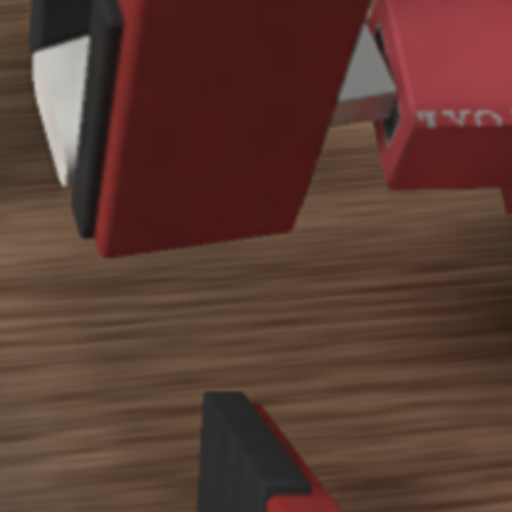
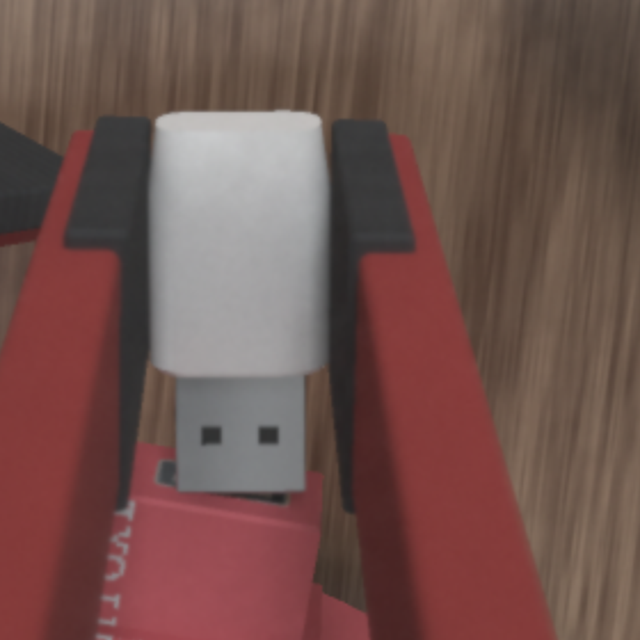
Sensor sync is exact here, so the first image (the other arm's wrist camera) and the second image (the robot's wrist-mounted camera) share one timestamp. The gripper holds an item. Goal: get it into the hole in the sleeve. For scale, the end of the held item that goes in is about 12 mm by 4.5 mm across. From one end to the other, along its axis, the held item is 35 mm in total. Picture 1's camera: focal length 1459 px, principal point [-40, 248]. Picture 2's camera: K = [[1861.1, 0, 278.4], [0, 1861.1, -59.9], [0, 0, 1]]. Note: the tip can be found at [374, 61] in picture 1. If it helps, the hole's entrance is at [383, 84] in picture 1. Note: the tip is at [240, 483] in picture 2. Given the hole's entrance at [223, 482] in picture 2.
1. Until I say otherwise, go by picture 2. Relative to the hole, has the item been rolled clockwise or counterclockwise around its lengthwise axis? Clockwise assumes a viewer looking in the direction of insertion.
Counterclockwise
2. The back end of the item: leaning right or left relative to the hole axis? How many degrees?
9.6 degrees left
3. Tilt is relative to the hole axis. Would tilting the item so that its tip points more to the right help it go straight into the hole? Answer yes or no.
no
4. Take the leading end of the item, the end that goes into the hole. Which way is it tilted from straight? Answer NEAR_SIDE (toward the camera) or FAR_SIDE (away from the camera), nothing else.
NEAR_SIDE
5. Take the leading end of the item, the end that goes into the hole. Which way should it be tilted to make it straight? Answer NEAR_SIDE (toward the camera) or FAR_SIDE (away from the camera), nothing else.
FAR_SIDE
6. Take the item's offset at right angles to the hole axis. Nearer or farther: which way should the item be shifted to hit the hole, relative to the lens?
Farther
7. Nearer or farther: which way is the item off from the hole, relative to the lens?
Nearer
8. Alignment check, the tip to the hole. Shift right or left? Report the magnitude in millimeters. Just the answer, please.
2 mm left
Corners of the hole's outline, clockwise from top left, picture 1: [379, 24], [400, 118], [388, 145], [368, 52]
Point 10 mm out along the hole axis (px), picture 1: [289, 86]
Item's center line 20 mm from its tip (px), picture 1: [189, 94]
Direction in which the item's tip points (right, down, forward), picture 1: [0.98, -0.18, 0.08]
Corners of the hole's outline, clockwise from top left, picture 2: [162, 460], [287, 481], [285, 505], [157, 483]
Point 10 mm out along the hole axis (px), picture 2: [239, 385]
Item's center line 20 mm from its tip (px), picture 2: [239, 278]
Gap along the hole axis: 1 mm
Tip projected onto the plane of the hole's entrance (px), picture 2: [238, 494]
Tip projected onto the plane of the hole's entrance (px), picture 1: [385, 61]
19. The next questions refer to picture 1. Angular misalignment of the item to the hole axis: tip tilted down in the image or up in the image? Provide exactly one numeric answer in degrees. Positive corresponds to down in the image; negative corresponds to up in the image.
-8.7
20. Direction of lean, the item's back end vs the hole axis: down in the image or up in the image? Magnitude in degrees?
8.7 degrees down
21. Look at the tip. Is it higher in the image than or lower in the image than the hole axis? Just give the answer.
Higher
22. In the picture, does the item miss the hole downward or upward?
It misses upward in the picture.
